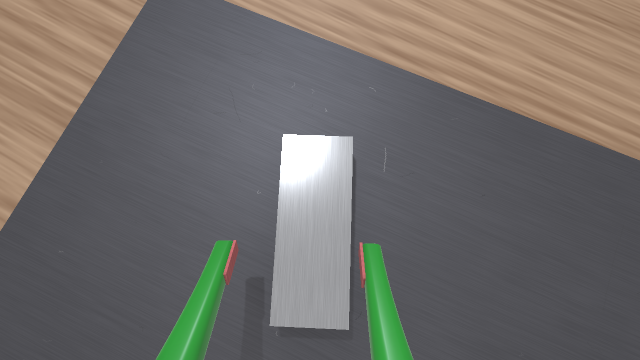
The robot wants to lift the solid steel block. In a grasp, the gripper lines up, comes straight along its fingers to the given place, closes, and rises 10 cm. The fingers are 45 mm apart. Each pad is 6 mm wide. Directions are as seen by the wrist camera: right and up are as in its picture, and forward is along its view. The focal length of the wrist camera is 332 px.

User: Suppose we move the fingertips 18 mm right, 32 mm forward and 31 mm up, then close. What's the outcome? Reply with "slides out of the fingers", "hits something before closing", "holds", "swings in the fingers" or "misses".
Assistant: hits something before closing
